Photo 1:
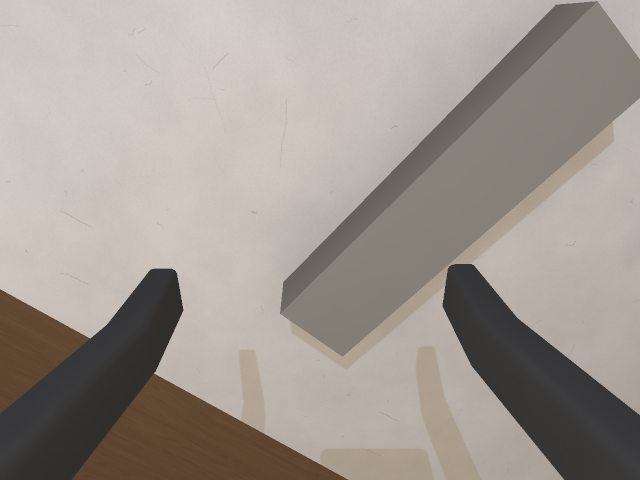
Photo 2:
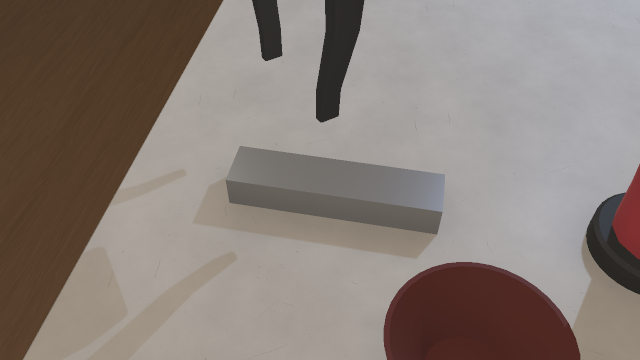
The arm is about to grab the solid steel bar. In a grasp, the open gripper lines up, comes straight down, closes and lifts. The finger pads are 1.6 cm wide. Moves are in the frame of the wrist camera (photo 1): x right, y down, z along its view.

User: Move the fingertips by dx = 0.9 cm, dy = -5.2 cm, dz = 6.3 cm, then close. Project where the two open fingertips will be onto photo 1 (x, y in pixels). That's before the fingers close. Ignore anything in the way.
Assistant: (246, 157) and (425, 155)

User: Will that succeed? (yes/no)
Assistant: no

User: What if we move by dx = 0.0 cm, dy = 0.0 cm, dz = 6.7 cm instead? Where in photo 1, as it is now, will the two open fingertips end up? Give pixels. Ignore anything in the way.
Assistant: (227, 274) and (402, 271)

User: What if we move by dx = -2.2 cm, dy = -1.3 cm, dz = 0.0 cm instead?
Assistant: (108, 249) and (373, 245)

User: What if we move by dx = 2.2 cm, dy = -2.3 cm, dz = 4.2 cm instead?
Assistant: (270, 222) and (470, 219)
